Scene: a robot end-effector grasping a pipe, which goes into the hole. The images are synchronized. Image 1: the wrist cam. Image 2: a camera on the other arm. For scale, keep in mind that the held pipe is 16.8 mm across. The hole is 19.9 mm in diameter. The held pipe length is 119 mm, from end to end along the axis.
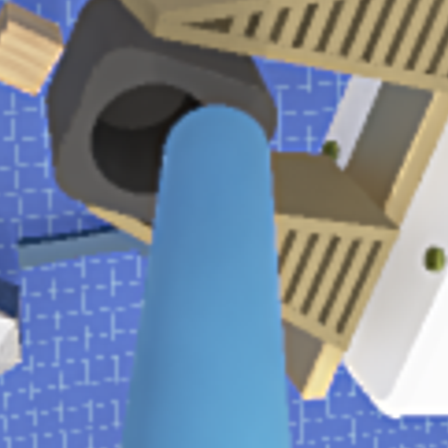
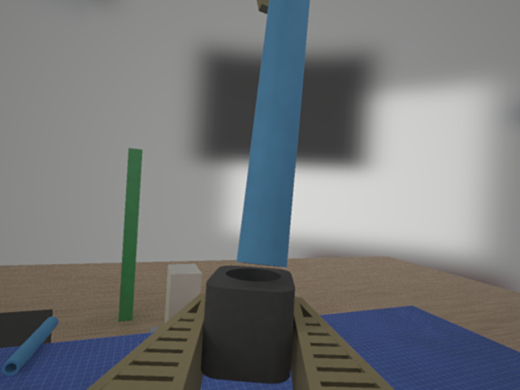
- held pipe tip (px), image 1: (217, 155)
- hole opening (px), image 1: (152, 140)
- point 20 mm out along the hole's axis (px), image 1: (168, 198)
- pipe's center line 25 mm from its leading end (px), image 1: (214, 215)
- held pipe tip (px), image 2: (261, 264)
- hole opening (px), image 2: (253, 274)
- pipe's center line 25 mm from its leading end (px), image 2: (269, 191)
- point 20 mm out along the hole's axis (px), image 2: (256, 218)
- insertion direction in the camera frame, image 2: [-0.06, 1.00, -0.03]
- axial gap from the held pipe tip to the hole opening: 5 mm
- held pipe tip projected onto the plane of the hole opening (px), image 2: (260, 281)
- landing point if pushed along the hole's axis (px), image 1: (211, 141)
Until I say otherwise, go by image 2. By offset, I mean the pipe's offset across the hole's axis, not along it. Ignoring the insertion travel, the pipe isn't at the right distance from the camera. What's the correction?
Move it farther from the camera.
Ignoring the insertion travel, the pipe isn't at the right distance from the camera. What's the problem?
It's too close to the camera.
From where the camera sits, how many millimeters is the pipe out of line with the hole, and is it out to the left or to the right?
3 mm, to the right
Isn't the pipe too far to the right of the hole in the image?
Yes
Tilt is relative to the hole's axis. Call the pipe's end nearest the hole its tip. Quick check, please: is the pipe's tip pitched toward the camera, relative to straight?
Yes
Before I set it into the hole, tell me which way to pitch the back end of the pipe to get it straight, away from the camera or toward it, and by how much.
Toward the camera by 12°
